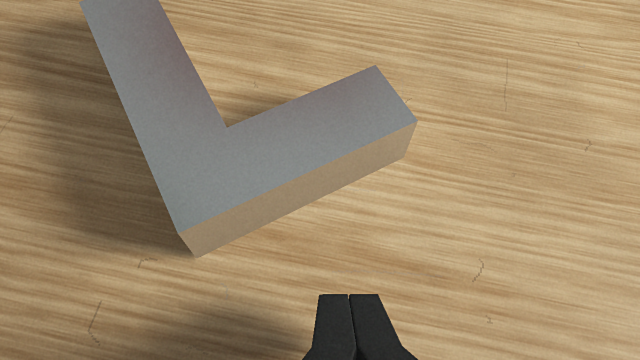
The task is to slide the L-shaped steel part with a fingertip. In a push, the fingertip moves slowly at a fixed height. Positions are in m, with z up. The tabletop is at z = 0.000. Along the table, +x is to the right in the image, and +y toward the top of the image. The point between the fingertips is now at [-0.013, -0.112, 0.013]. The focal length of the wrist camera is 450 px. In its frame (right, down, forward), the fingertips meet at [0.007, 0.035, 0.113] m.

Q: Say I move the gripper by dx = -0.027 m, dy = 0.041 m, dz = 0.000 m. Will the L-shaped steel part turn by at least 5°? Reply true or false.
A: false

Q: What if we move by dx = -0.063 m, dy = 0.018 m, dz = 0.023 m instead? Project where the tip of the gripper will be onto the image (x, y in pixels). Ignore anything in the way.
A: [67, 219]

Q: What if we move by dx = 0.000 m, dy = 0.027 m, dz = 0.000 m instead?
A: [345, 221]
